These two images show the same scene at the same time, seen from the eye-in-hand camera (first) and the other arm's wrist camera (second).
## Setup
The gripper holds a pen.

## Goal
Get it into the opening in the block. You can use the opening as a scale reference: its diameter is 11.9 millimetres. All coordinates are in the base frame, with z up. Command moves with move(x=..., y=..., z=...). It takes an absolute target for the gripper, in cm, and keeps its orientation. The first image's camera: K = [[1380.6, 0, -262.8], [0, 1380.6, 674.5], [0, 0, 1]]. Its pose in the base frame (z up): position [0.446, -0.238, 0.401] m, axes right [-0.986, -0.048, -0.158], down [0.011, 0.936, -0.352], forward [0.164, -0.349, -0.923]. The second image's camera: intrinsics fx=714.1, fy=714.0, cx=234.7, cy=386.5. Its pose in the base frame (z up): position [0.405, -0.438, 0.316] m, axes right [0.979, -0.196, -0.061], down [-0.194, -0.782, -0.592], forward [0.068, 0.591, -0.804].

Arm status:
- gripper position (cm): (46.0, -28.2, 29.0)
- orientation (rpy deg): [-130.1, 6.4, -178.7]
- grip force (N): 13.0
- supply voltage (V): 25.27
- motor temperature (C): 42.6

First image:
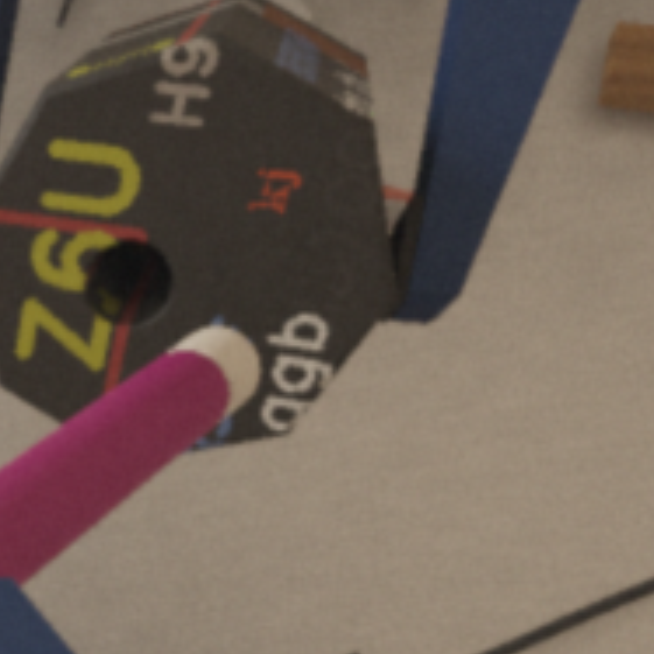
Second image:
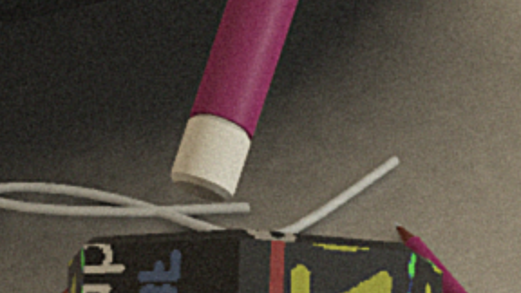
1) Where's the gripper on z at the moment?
29.0 cm
